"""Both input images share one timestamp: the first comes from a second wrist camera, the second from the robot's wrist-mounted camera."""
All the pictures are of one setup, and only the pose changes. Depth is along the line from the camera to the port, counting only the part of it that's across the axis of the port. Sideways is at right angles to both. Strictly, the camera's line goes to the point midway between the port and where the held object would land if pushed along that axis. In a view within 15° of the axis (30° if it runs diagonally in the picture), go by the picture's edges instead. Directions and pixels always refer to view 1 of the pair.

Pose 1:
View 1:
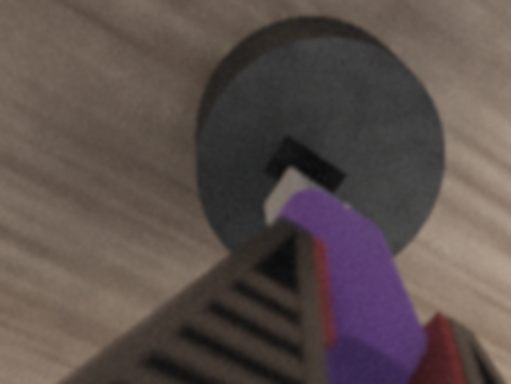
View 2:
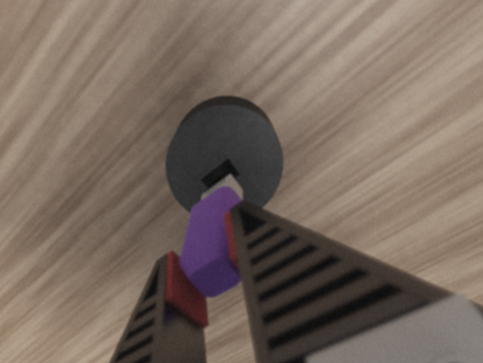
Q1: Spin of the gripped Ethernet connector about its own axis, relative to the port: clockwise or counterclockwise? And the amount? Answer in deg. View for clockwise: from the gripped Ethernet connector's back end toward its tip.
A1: 0 deg
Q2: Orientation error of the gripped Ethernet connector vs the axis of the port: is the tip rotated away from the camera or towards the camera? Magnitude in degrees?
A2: away, 1 deg
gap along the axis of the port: 11 mm

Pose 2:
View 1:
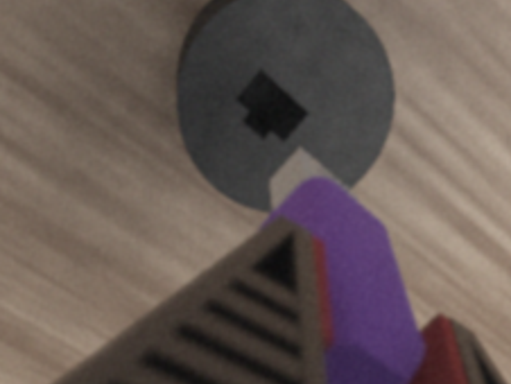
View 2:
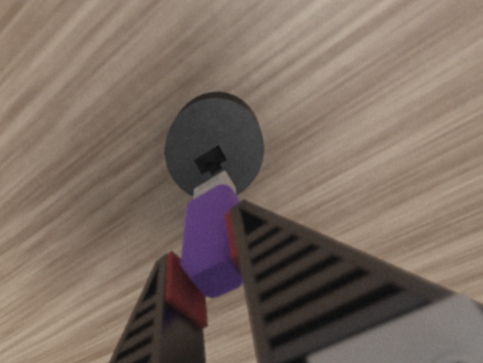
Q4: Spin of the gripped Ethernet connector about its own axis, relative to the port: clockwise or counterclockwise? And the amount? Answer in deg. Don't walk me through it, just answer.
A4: counterclockwise, 1 deg
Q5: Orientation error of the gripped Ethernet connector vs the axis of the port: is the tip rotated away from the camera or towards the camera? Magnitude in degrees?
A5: towards, 3 deg
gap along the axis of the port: 36 mm

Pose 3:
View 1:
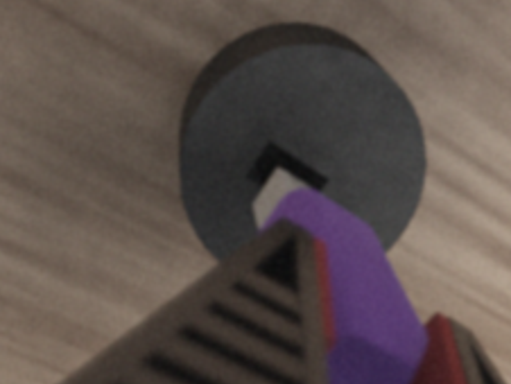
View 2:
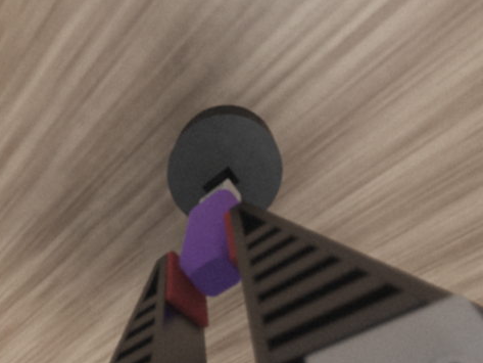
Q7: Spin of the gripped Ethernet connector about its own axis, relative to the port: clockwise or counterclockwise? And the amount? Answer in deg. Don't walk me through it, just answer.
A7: 0 deg
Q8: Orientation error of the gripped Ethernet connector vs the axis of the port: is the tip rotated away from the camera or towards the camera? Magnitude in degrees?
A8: 0 deg
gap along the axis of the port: 12 mm

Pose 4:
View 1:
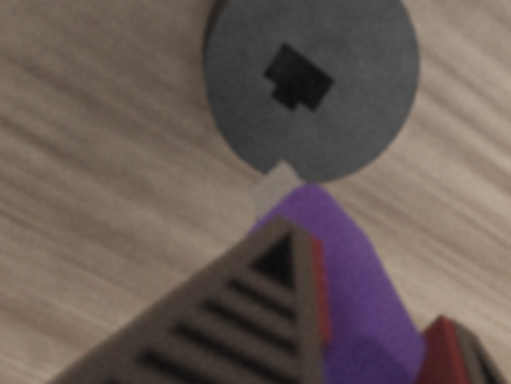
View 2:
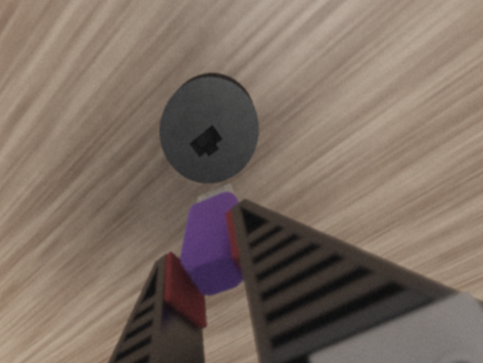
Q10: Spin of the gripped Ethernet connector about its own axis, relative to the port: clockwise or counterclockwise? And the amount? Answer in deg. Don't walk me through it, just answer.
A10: clockwise, 13 deg
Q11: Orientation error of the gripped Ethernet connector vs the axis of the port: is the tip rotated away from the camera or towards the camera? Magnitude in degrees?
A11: towards, 1 deg
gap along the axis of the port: 40 mm

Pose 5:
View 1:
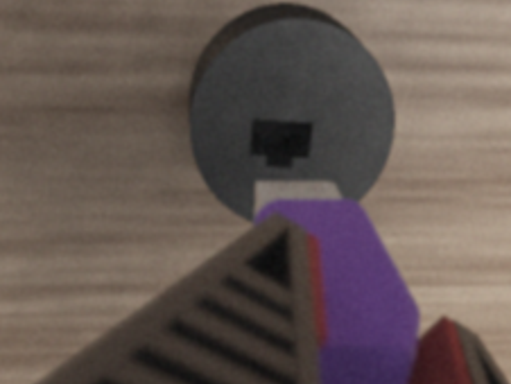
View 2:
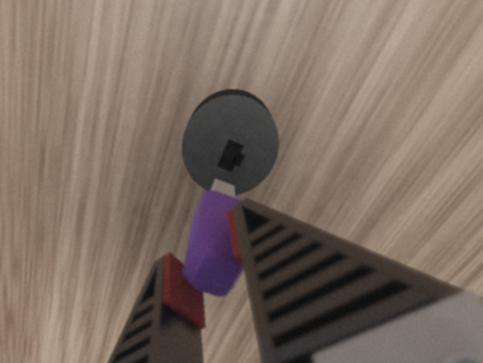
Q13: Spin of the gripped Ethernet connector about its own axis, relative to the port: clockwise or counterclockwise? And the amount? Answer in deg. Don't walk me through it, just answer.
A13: counterclockwise, 2 deg
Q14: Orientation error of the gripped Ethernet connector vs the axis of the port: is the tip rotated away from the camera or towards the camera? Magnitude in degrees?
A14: towards, 1 deg
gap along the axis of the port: 42 mm

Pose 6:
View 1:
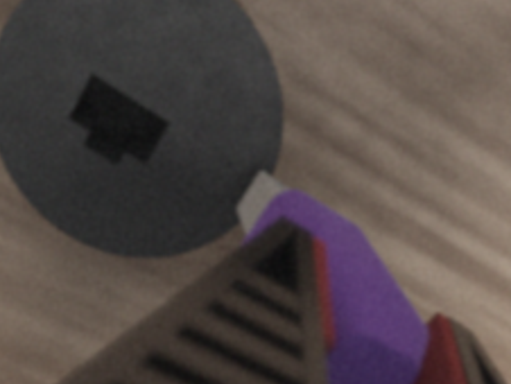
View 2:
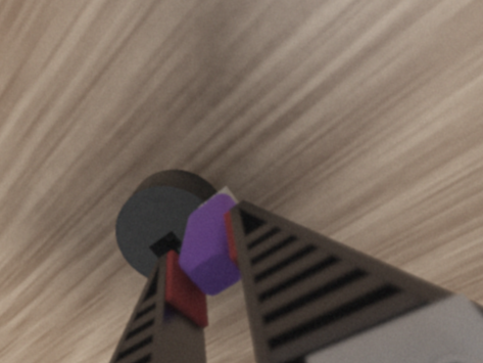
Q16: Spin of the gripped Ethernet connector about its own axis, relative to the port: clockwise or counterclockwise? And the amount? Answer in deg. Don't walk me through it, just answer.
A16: 0 deg
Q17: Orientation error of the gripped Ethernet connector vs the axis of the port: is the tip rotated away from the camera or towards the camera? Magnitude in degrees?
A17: towards, 3 deg
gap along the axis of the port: 1 mm
